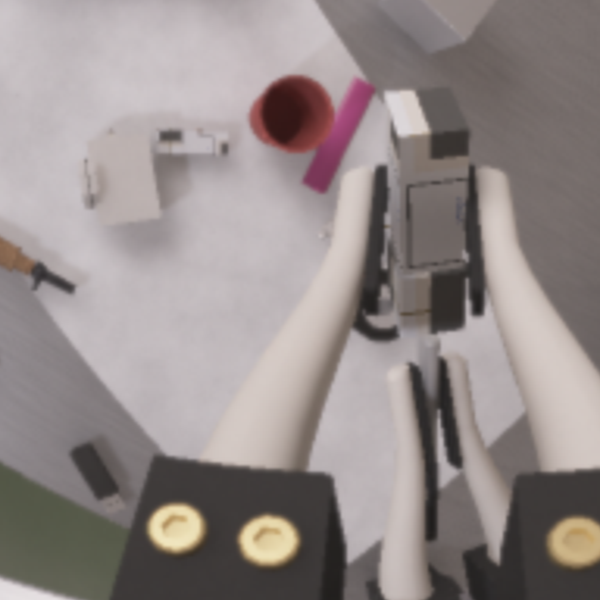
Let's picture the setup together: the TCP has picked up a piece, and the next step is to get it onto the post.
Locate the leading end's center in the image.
[424, 305]
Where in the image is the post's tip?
[428, 333]
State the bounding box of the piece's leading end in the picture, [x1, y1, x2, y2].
[386, 273, 465, 339]
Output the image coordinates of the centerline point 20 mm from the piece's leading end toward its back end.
[425, 221]
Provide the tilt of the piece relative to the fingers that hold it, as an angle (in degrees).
90
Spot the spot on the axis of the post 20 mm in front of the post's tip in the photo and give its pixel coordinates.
[428, 265]
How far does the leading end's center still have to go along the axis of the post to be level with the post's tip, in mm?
20.5 mm
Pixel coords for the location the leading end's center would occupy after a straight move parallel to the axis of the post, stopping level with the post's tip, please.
[424, 374]
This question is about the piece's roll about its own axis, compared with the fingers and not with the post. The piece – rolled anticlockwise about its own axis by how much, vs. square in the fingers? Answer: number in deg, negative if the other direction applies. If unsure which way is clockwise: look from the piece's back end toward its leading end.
11
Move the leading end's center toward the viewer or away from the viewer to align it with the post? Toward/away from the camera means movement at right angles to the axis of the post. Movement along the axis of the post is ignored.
Away
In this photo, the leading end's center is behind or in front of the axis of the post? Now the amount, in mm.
11.0 mm in front
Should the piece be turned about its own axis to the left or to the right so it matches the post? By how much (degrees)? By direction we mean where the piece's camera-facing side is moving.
15° right
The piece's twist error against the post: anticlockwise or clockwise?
The twist error is clockwise.
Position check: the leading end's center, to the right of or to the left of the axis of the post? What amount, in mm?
0.6 mm left
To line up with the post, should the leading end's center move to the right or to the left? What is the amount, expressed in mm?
0.6 mm right
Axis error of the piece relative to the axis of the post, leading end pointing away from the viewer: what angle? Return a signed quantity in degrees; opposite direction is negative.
0
